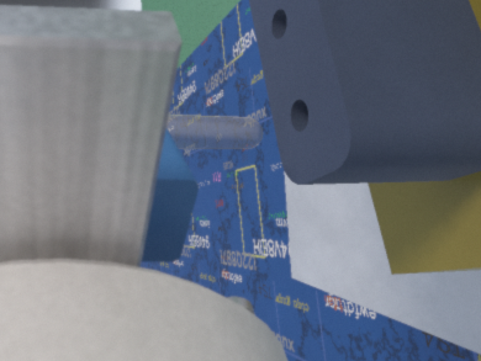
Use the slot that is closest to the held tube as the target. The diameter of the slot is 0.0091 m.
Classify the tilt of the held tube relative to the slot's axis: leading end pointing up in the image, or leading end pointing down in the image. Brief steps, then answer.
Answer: Leading end at (258, 133)
20 mm back along its center line: (193, 132)
If it were straight, that would be at (185, 134)
The difference has a component of 2.4 px up in the image
At about 3.92 px/mm, that's 2.4 / 3.92 = 0.6 mm
Its rear end leans asin(0.6 / 20) = 2° that way, so its leading end points down in the image
=> down
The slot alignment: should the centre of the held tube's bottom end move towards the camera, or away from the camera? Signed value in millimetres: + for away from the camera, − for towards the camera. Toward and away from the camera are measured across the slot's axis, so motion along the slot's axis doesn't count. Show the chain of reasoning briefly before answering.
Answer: Leading end at (258, 133), slot at (299, 115)
Gap along the axis ≈ 15.2 mm
Pushed straight in, it lands at (312, 132)
Its miss has a component of 13.1 px towards the camera
Scale that way ≈ 2.05 px/mm
Offset = 13.1 / 2.05 = 6.4 mm
=> 6.4
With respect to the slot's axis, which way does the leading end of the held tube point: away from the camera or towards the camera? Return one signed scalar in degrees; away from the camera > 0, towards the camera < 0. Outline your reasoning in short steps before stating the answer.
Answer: If it were straight, the held tube would be seen about 64° from end-on
It's seen about 50° from end-on
Its rear end leans 64 - 50 = 14° towards the camera, so its leading end points away from the camera
=> 14
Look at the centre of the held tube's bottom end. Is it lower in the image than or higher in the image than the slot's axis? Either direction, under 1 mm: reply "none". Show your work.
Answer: Leading end at (258, 133), slot at (299, 115)
Gap along the axis ≈ 15.2 mm
Pushed straight in, it lands at (312, 132)
Its miss has a component of 17.1 px down in the image
Scale that way ≈ 3.64 px/mm
Offset = 17.1 / 3.64 = 4.7 mm
=> lower
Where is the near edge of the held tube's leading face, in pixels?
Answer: (263, 133)
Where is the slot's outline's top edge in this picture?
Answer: (298, 99)
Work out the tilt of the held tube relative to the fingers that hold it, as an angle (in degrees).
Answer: 76
